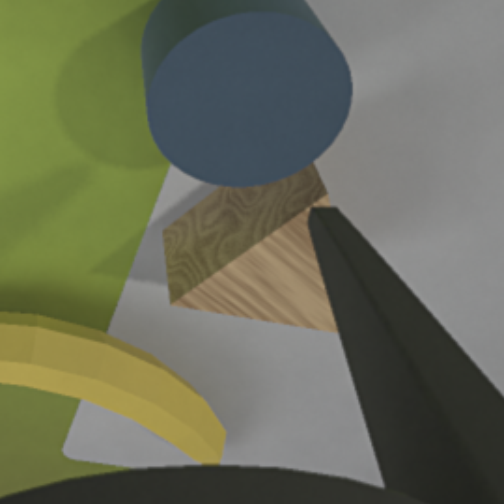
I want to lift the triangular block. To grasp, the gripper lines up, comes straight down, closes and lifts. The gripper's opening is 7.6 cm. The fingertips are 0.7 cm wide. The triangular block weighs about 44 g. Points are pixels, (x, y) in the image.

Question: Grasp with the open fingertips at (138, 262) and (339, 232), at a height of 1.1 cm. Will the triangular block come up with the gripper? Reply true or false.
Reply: true
